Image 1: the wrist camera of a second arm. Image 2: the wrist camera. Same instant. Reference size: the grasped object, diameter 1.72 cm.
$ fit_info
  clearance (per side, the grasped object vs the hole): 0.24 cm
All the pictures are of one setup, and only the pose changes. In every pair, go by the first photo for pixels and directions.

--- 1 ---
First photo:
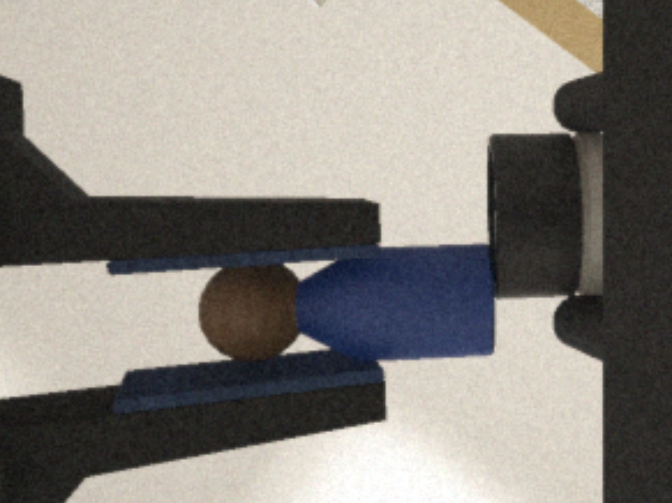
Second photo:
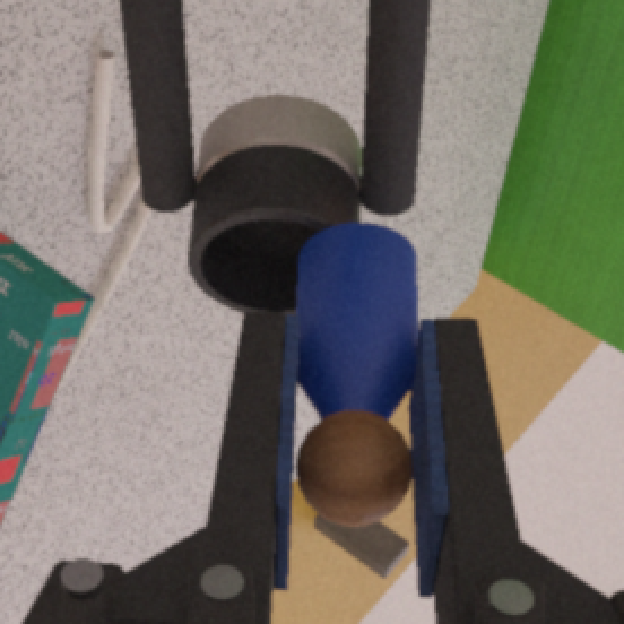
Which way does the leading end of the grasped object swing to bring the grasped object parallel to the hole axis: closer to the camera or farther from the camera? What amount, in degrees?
0°
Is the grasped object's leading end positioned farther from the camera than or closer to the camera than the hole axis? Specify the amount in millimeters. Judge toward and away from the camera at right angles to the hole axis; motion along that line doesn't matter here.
closer, 2 mm
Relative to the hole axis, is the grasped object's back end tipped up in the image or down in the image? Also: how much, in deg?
0°
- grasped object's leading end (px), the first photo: x=491, y=299

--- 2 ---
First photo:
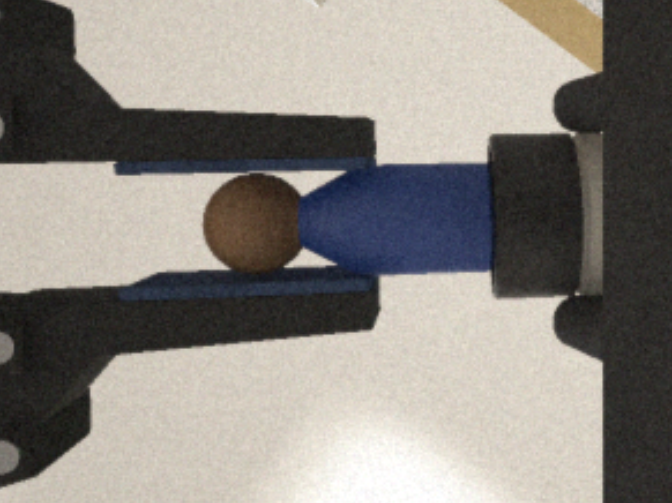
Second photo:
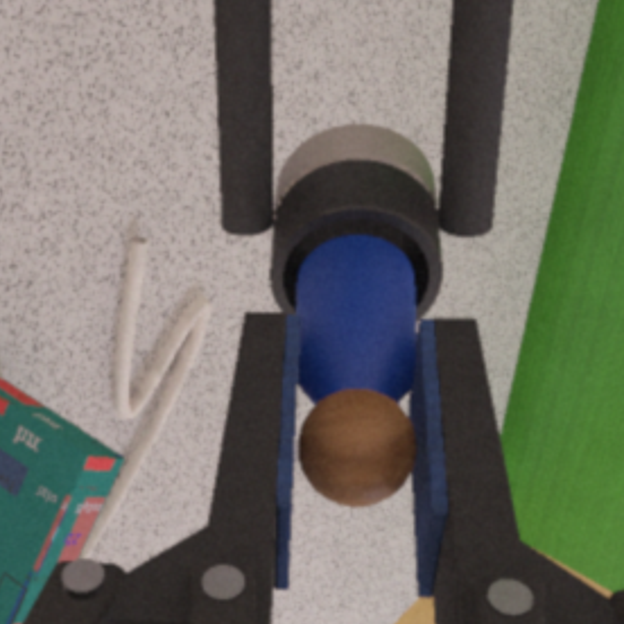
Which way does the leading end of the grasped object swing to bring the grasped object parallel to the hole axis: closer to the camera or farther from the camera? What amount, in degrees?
0°
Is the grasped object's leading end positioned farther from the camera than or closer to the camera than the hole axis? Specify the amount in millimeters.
0 mm
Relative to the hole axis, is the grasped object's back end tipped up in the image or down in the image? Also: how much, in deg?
0°
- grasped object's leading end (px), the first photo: x=490, y=216

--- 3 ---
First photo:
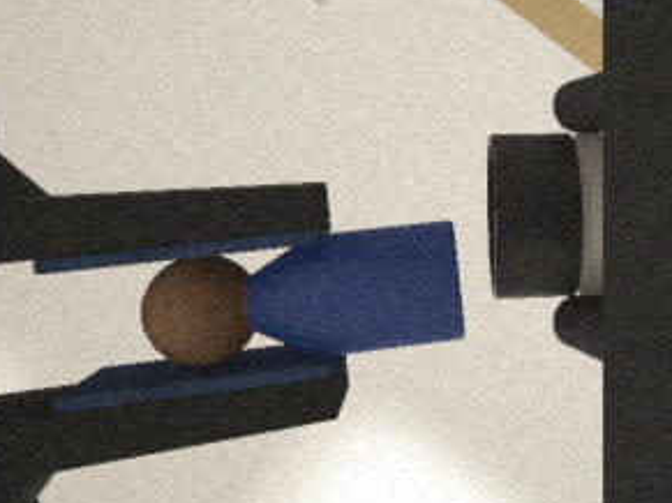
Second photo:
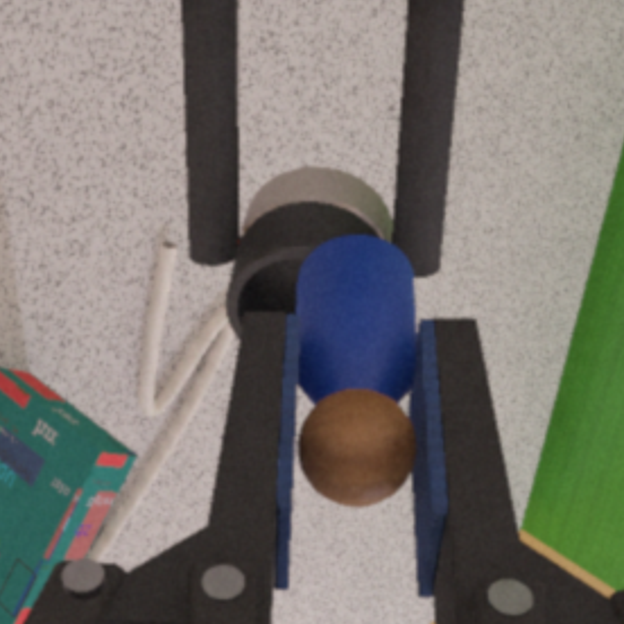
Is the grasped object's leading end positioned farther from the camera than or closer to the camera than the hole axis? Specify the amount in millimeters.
closer, 11 mm
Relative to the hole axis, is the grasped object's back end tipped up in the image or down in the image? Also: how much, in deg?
down, 5°
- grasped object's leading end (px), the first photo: x=459, y=278

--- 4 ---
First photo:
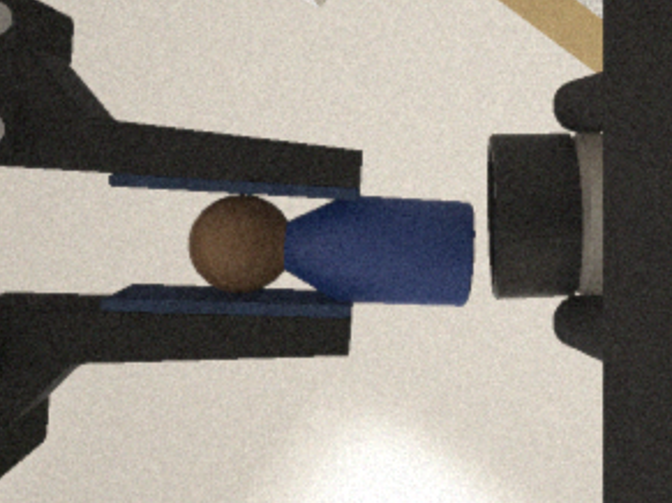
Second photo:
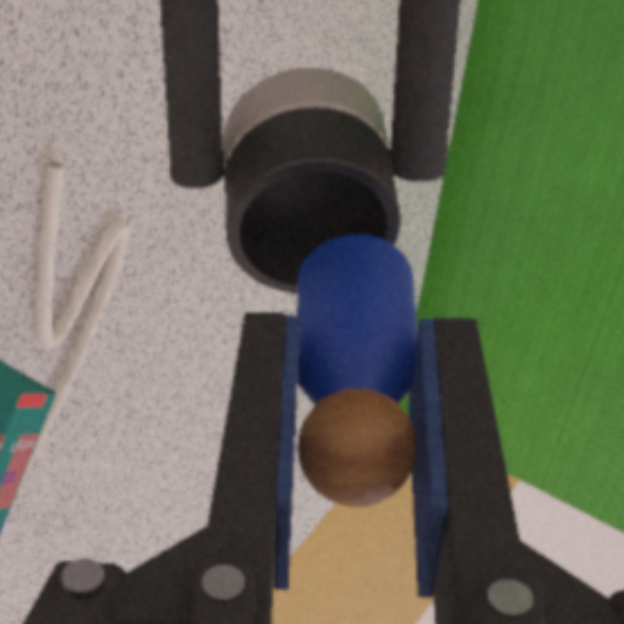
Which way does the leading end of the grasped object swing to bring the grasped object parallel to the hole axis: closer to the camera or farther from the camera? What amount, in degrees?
closer, 5°
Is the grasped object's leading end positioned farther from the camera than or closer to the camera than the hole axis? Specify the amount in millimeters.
farther, 7 mm
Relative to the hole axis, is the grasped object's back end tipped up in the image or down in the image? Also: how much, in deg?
up, 5°
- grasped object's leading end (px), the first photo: x=468, y=253

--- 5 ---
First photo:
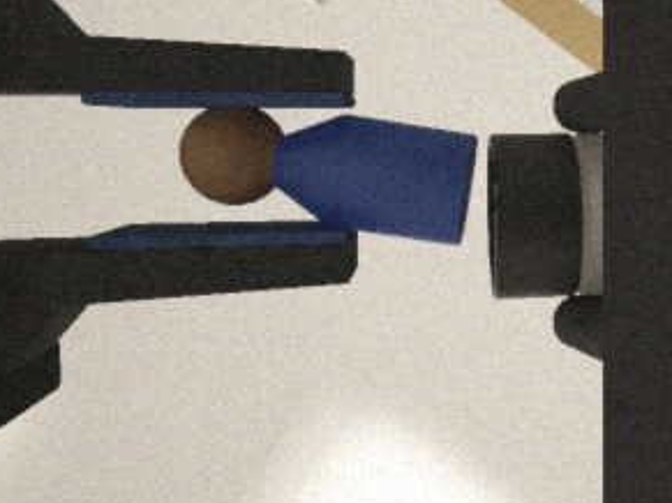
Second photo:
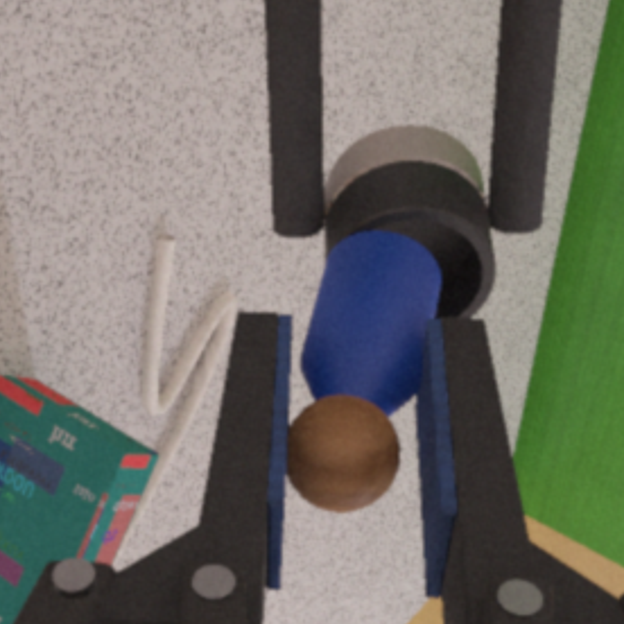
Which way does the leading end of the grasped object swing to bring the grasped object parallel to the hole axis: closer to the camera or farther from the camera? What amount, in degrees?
farther, 4°
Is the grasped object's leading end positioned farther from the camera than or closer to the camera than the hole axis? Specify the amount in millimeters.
closer, 4 mm
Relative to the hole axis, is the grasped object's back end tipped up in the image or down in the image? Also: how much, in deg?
up, 10°
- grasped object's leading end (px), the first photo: x=469, y=190
